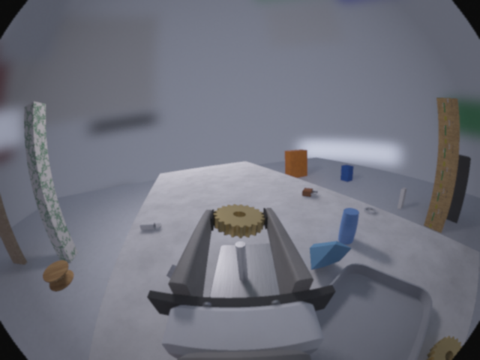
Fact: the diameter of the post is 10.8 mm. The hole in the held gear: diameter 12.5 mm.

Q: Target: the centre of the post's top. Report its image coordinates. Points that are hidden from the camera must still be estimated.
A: [240, 244]
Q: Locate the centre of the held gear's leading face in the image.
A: [238, 224]
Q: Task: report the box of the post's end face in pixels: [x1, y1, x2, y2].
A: [235, 241, 245, 247]
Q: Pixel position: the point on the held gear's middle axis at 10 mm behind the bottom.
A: [239, 215]
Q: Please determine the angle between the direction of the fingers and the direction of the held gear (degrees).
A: 95 degrees
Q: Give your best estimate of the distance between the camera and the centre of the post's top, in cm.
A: 18.7 cm
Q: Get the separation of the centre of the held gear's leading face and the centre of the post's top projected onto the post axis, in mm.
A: 25 mm
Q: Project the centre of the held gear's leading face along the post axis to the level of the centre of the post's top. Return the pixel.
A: [240, 244]
